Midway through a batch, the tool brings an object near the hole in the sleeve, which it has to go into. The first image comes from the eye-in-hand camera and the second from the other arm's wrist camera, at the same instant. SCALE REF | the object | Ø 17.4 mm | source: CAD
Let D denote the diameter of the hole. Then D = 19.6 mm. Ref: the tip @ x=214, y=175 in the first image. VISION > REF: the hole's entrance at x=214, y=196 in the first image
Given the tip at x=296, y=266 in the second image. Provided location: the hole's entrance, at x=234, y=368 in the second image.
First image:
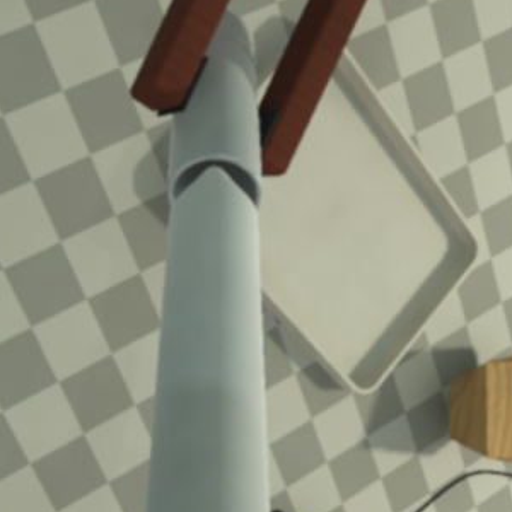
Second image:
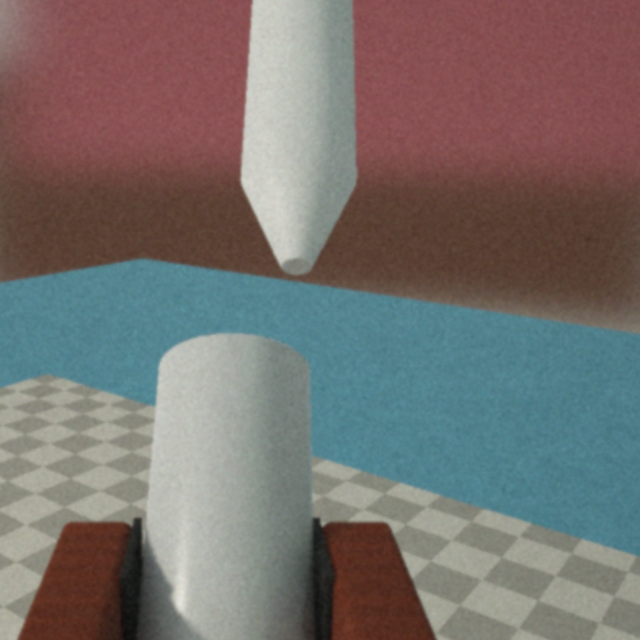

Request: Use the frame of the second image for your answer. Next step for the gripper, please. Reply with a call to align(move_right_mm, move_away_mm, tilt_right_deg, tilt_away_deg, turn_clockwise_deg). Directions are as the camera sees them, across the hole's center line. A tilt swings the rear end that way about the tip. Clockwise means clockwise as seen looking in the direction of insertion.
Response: align(-8.8, 10.3, -2, 1, 0)
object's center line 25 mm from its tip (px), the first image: x=212, y=250
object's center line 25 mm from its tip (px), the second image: x=299, y=133
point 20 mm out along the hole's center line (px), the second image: x=238, y=257
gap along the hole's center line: 11.3 mm
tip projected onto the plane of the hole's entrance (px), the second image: x=297, y=335
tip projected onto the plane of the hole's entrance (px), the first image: x=214, y=144
